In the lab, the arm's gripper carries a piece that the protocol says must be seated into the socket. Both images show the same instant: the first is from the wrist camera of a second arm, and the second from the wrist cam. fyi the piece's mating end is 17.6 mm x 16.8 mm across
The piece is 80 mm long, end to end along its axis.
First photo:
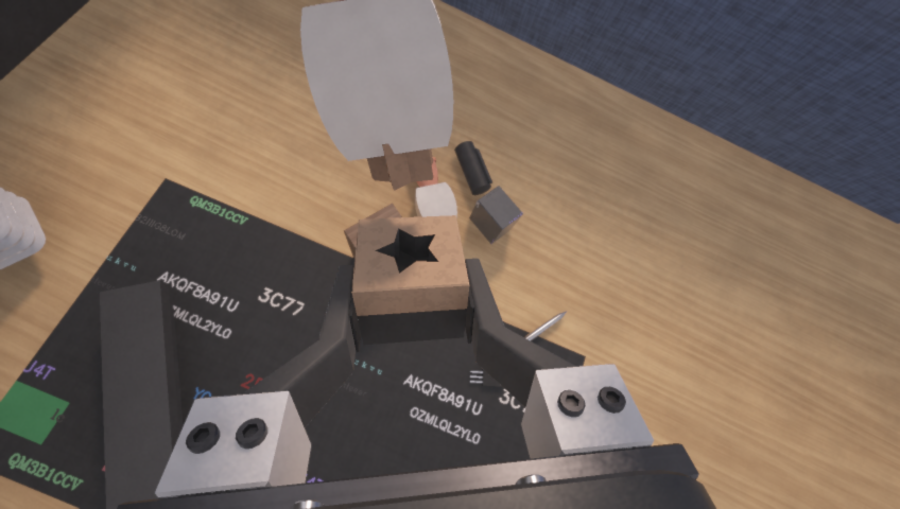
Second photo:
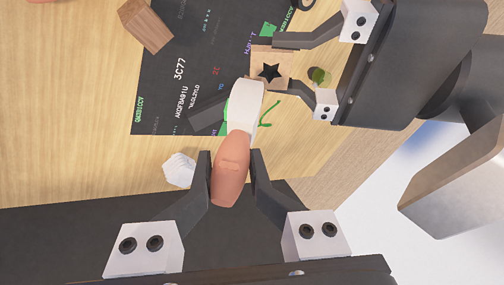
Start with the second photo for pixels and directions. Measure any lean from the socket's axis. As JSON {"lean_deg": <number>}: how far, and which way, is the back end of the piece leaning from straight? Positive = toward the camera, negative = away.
{"lean_deg": -8}

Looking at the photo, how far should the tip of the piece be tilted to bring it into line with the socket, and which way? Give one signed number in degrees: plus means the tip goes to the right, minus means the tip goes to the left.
-11°

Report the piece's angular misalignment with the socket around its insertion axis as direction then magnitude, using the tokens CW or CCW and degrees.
CW 3

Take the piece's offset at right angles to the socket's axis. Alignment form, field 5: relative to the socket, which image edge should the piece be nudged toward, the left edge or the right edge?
Right edge

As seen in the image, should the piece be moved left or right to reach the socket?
Right

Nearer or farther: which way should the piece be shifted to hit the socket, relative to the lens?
Farther

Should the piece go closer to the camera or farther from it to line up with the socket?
Farther
